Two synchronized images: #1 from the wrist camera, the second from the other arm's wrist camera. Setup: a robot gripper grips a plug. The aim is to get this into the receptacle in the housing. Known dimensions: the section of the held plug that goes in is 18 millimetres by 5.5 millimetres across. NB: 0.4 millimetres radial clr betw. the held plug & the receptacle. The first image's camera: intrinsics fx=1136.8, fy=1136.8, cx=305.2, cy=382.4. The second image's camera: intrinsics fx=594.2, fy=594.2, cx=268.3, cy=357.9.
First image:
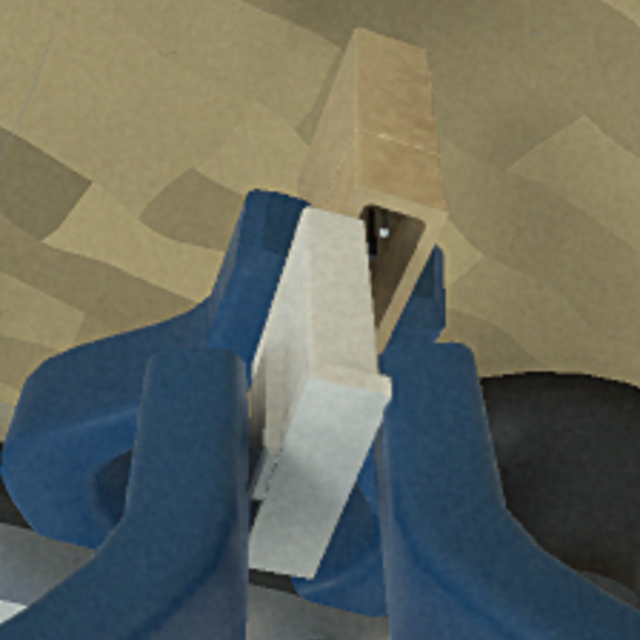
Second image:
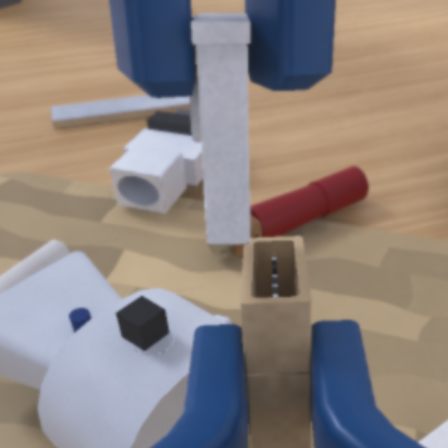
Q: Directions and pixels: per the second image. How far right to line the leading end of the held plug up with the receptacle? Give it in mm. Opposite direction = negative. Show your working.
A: Leading end at (229, 221), receptacle at (274, 266)
Gap along the axis ≈ 6.2 mm
Pushed straight in, it lands at (232, 262)
Its miss has a component of 41.8 px left
Scale that way ≈ 7.0 px/mm
Offset = 41.8 / 7.0 = 6.0 mm
Answer: 6.0

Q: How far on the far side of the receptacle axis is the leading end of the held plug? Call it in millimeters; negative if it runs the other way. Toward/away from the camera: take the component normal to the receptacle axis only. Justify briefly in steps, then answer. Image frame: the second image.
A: The second image: leading end at (229, 221), receptacle at (274, 266)
The first image: leading end at (306, 295), receptacle at (361, 291)
Let g be the gap along the axis, d the offset away from the second image's camera, and s the offset to the right in the second image
s ≈ -6.0 mm
In the second image it looks 6.4 mm out along the axis: 0.91 g + 0.42 d + 0.02 s = 6.4
In the first image it looks 0.3 mm out along the axis: 0.57 g - 0.78 d + 0.26 s = 0.3
Solving: g = 6.2 mm, d = 2.1 mm
Answer: 2.1

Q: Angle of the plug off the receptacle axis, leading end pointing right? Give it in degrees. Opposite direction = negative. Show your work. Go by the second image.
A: Leading end at (229, 221)
20 mm back along its center line: (223, 60)
If it were straight, that would be at (216, 61)
The difference has a component of 6.8 px right
At about 8.33 px/mm, that's 6.8 / 8.33 = 0.8 mm
Its rear end leans asin(0.8 / 20) = 2° that way, so its leading end points left
Answer: -2

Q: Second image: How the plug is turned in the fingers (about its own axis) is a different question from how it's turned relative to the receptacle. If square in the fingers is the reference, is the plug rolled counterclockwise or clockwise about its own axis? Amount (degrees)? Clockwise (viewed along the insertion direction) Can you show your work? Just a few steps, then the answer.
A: Across its leading end, its midline runs from (209, 221) to (249, 220)
Square in the fingers, that would run from (210, 223) to (248, 218)
So it's rolled about 17° clockwise
Answer: clockwise, 17°

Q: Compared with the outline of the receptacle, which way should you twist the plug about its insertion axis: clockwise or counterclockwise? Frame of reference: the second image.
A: Twist it clockwise.

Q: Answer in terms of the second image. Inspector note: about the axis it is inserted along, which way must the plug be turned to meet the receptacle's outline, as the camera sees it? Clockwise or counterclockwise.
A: clockwise
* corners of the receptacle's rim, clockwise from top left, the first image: (365, 201), (428, 221), (358, 371), (300, 354)
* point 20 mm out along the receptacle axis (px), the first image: (362, 429)
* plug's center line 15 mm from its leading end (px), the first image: (308, 402)
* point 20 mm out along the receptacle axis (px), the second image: (269, 116)
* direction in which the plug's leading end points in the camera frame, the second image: [0.00, 0.84, 0.54]
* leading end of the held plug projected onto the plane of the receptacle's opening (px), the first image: (308, 257)

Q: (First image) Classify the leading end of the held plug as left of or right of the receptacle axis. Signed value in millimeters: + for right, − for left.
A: -5.1

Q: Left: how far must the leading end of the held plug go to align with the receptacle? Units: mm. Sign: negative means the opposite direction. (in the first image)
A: -5.1
